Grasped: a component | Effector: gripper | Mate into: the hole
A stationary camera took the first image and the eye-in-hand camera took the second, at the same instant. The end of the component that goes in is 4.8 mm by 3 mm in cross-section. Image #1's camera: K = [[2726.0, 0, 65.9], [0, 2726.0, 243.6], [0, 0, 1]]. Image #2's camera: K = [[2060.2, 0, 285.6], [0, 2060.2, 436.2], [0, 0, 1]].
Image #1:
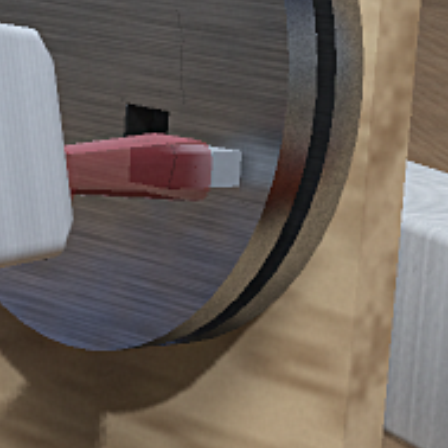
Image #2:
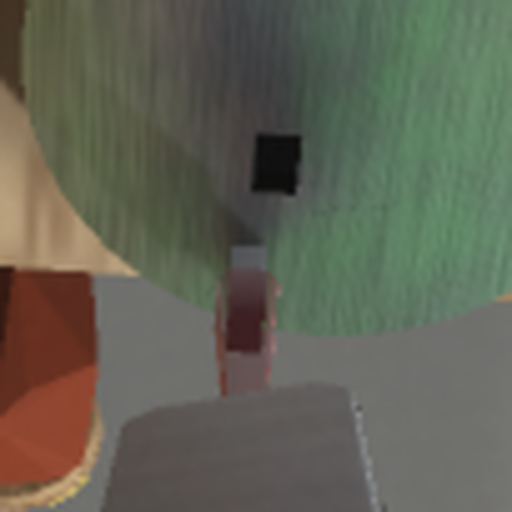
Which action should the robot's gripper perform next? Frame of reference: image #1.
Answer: Tilt the component's rear end 4 degrees further from the camera, pivoting on its tip. Move the component 3 mm toward the top of the picture and 10 mm further from the camera. Then slide it straight in.
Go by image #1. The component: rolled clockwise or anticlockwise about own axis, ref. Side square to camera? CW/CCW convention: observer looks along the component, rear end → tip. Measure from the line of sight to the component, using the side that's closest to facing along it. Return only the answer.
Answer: clockwise
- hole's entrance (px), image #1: (145, 129)
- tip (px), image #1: (221, 165)
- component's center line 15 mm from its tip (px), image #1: (95, 169)
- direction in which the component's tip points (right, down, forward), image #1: [0.73, -0.05, 0.68]
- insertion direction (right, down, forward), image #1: [0.77, -0.05, 0.64]
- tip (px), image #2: (246, 266)
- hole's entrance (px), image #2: (275, 164)
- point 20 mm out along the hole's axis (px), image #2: (275, 304)
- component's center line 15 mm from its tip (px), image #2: (245, 381)
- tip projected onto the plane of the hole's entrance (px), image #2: (246, 264)
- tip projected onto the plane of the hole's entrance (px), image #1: (223, 165)
